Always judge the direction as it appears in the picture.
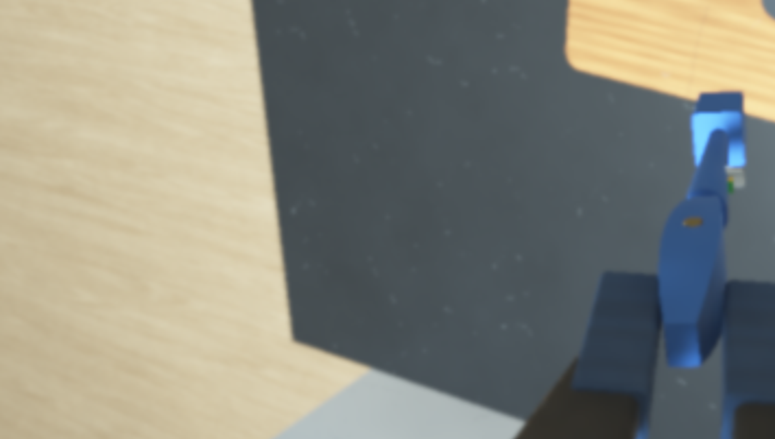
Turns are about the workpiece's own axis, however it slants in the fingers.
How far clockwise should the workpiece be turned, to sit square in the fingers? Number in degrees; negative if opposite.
8
